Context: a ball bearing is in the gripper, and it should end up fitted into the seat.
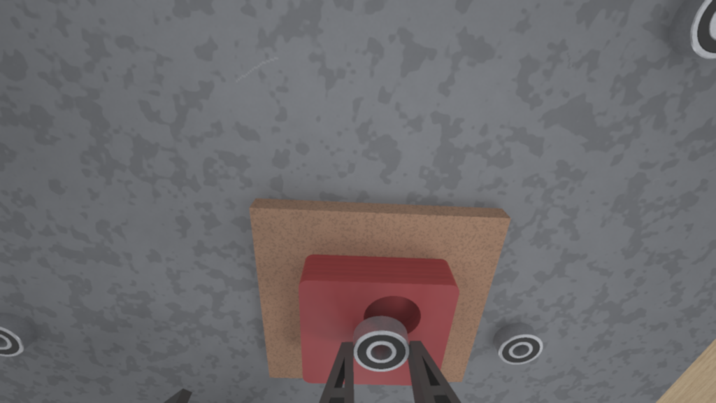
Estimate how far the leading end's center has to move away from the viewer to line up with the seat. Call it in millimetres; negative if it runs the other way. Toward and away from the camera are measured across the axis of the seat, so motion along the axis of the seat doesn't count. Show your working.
Leading end at x=380, y=336, seat at x=392, y=317
Gap along the axis ≈ 0.5 mm
Pushed straight in, it lands at x=380, y=335
Its miss has a component of 16.5 px away from the viewer
Scale that way ≈ 1.91 px/mm
Offset = 16.5 / 1.91 = 8.6 mm
Answer: -8.6

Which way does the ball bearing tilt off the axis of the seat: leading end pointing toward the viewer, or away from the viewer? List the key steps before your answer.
If it were straight, the ball bearing would be seen about 50° from end-on
It's seen about 48° from end-on
Its rear end leans 50 - 48 = 2° toward the viewer, so its leading end points away from the viewer
Answer: Away
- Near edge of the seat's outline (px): x=390, y=296
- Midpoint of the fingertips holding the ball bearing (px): x=380, y=350
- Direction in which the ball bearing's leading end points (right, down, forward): [0.00, -0.41, 0.91]
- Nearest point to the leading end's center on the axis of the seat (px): x=392, y=318
